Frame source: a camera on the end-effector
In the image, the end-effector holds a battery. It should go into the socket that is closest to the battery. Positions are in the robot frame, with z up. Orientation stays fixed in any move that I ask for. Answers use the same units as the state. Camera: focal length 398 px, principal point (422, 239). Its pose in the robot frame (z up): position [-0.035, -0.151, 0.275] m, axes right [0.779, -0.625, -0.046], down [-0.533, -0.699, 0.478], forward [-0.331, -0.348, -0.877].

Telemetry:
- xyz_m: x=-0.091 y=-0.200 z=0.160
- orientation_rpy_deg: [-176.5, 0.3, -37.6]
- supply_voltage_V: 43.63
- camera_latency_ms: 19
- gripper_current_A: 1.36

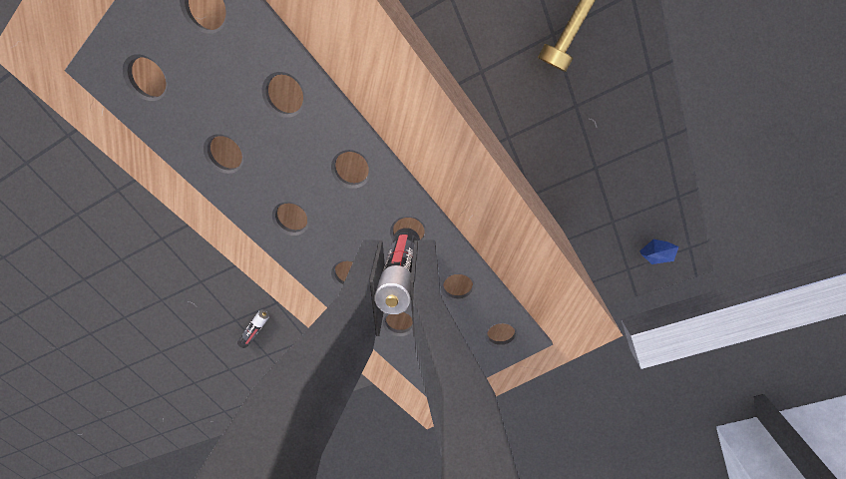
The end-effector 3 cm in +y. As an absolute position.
x=-0.091 y=-0.170 z=0.160
